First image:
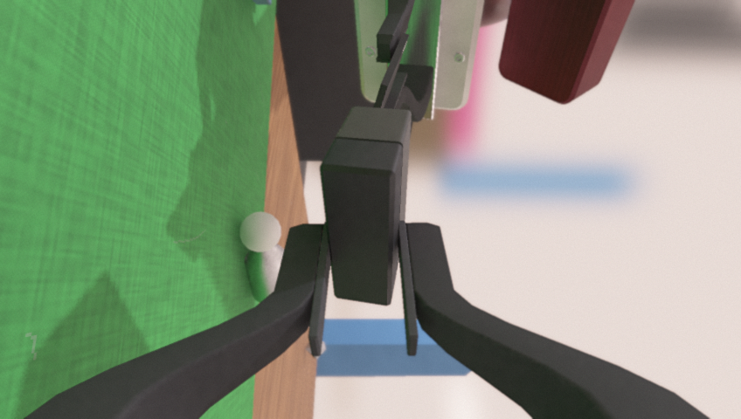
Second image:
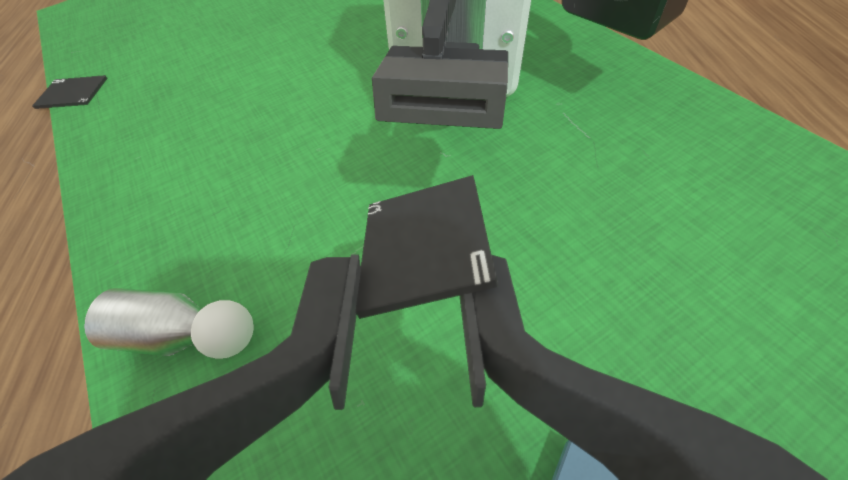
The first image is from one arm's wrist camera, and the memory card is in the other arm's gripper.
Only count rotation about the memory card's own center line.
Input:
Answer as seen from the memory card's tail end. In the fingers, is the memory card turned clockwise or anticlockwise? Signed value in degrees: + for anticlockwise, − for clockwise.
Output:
17

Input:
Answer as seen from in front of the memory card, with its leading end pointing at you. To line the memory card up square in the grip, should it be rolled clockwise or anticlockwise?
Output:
Anticlockwise

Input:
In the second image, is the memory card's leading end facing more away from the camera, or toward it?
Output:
Away

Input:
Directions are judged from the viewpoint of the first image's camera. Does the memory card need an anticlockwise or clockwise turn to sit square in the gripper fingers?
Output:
Anticlockwise

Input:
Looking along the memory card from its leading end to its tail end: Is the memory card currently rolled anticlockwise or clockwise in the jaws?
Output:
Clockwise
